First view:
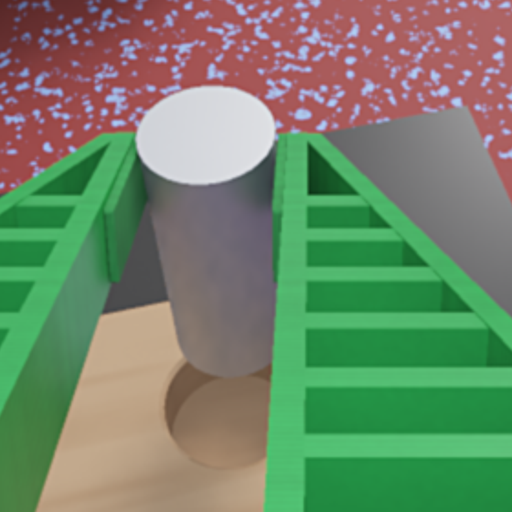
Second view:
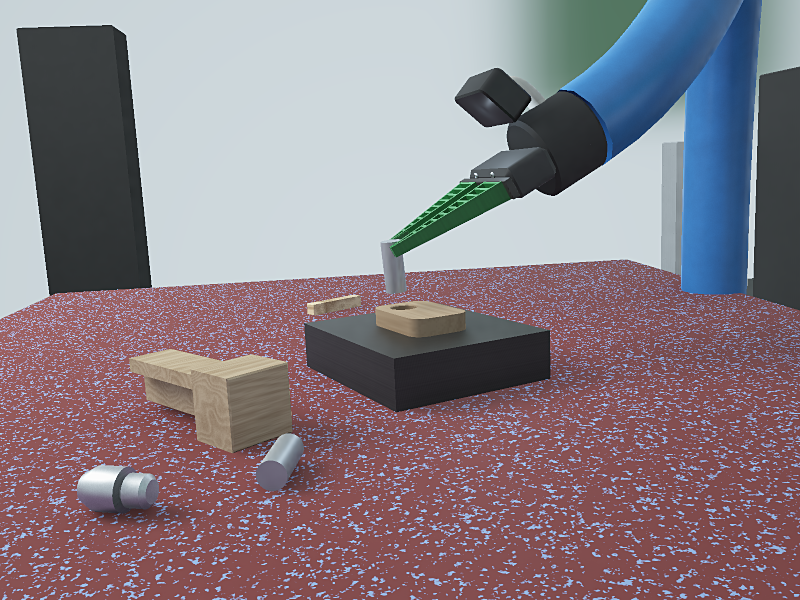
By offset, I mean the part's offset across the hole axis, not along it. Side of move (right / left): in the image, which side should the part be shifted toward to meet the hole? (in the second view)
Right

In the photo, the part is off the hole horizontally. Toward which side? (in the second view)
The left side

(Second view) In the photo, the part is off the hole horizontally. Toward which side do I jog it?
The right side

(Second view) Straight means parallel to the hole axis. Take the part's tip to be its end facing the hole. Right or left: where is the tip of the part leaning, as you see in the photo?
right

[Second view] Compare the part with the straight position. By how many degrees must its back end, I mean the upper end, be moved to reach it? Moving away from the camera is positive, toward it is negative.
+2.0°

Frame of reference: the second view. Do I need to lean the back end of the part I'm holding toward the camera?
No.
